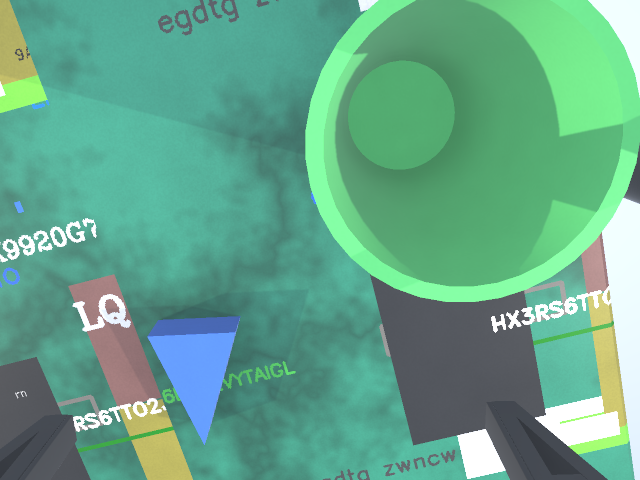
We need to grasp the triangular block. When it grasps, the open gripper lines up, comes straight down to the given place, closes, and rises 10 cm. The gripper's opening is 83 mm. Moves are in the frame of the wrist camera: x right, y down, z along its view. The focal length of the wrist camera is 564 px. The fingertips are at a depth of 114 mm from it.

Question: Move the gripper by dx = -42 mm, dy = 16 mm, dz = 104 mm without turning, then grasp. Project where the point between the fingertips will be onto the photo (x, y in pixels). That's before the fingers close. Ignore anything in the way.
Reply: [189, 375]

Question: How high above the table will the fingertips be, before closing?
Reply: 17 mm

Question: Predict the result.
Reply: A finger catches its edge, and pushes it aside.
